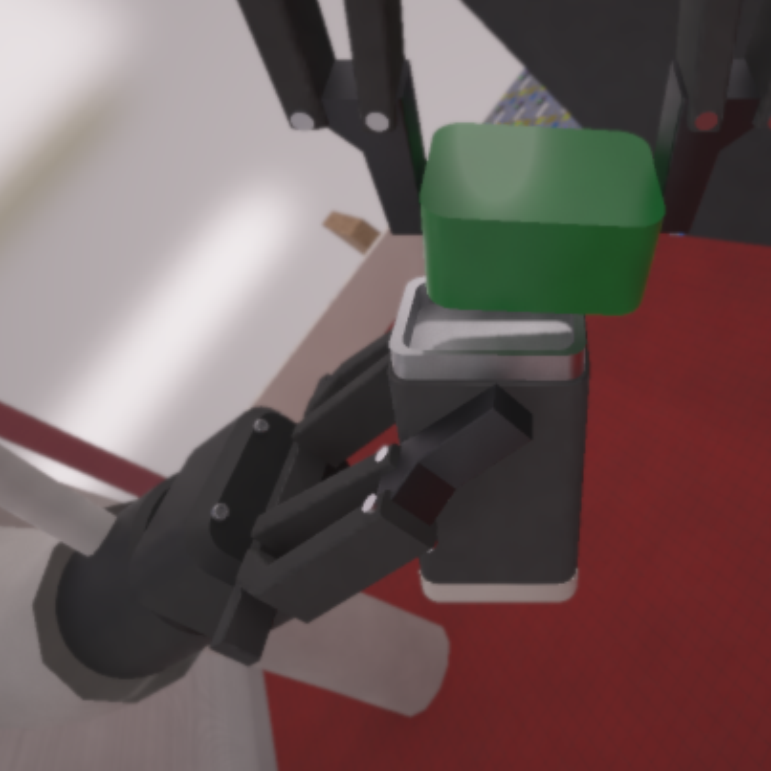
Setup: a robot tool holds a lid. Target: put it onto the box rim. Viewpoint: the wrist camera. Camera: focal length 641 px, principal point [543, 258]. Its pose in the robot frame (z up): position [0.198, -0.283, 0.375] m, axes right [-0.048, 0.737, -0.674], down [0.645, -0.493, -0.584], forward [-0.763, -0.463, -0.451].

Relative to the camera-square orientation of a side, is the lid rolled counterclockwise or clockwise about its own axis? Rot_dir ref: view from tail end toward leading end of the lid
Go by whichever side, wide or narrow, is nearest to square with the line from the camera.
counterclockwise

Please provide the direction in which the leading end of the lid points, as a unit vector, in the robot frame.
[-0.04, -0.73, -0.68]

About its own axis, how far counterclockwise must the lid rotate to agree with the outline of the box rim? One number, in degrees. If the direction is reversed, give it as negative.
-1

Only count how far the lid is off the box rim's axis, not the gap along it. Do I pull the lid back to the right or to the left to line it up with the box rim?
left

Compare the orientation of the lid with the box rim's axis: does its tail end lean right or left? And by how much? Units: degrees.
right, 3°

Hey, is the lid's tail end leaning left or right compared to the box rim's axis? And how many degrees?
right, 3°

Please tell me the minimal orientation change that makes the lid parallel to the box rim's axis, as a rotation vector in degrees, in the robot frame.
[4, -6, 7]

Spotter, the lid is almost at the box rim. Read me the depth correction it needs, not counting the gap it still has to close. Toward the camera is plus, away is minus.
+7.3 mm

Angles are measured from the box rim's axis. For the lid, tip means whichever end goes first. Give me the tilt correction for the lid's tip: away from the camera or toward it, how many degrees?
Toward the camera, 10°

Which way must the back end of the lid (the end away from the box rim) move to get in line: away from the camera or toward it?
Away from the camera

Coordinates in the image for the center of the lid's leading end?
[535, 259]

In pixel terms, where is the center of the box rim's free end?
[491, 312]

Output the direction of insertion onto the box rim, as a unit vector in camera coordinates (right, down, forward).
[-0.01, 0.84, 0.54]

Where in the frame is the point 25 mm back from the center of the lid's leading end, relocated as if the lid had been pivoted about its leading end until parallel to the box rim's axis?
[535, 175]

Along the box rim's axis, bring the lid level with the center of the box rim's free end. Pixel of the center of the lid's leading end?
[535, 295]

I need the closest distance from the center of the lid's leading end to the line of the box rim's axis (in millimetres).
14.3 mm
